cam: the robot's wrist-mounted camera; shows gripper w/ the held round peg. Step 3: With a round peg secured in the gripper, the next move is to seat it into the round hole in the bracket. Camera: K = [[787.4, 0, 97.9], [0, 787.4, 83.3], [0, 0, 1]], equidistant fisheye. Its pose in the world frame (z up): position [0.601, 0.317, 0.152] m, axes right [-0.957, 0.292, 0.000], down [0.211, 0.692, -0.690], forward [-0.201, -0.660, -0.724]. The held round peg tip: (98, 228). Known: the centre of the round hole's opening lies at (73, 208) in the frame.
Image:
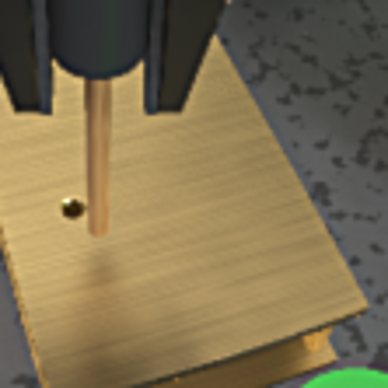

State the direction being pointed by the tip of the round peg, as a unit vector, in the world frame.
[0.00, 0.00, -1.00]
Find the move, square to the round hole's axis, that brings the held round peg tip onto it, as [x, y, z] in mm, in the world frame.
[2.0, -9.7, 0.0]
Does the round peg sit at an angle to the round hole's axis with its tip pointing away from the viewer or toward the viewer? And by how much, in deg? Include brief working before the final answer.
Tip at (98, 228)
50 mm back along its center line: (98, 18)
If it were straight, that would be at (98, 18)
The difference has a component of 0.0 px toward the viewer
At about 5.04 px/mm, that's 0.0 / 5.04 = 0.0 mm
Its tail end leans asin(0.0 / 50) = 0° that way
Final answer: 0°
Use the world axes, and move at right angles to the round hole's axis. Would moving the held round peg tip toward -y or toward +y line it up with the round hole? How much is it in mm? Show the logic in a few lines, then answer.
Move to the right ≈ -4.5 mm, along [-0.96, 0.26, 0.00]
Move away from the viewer ≈ 8.8 mm, along [-0.26, -0.96, 0.00]
y: -4.5 × 0.26 + 8.8 × -0.96 = -9.6 mm
Final answer: 9.6 mm -y
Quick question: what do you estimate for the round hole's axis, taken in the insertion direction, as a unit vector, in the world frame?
[0.00, 0.00, -1.00]
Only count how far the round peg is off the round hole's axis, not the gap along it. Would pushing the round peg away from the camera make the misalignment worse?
No
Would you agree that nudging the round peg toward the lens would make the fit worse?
Yes
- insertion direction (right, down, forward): [0.00, 0.69, 0.72]
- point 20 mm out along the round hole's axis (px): (70, 142)
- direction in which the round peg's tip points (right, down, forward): [0.00, 0.69, 0.72]
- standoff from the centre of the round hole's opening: 6.3 mm
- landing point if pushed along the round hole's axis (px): (98, 246)
